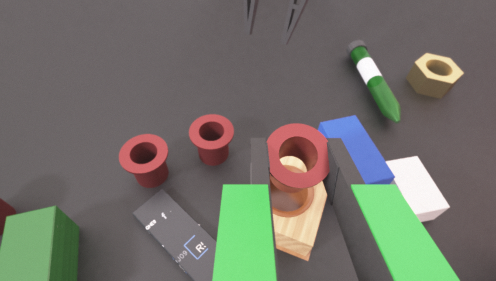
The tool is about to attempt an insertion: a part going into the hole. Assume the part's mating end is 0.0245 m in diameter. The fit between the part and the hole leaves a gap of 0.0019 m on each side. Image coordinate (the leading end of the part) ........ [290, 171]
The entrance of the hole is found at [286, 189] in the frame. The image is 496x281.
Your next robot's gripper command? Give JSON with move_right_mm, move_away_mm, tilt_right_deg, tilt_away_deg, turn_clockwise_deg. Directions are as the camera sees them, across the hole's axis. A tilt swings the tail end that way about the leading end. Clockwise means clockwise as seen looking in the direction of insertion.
{"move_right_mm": 0.4, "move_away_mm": 0.7, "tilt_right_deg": -3, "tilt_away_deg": 9, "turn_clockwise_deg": 0}
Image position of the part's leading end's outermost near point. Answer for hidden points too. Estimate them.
[284, 191]
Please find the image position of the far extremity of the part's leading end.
[295, 152]
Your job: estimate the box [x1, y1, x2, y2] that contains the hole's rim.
[264, 169, 308, 210]
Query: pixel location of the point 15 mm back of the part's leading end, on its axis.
[294, 163]
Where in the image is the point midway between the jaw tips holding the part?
[293, 155]
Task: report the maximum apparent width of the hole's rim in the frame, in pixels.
45
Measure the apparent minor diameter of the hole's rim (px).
40
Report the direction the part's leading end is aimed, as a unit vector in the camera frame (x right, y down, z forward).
[-0.01, 0.39, 0.92]
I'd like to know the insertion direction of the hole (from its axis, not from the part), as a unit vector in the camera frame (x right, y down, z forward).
[0.00, 0.54, 0.84]
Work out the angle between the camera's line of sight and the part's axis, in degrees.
19
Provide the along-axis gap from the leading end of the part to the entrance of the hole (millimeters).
25.9
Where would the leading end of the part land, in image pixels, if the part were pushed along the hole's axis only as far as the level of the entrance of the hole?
[285, 190]
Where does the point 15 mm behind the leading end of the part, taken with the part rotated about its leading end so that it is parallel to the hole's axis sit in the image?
[293, 158]
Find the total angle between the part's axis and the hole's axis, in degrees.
10
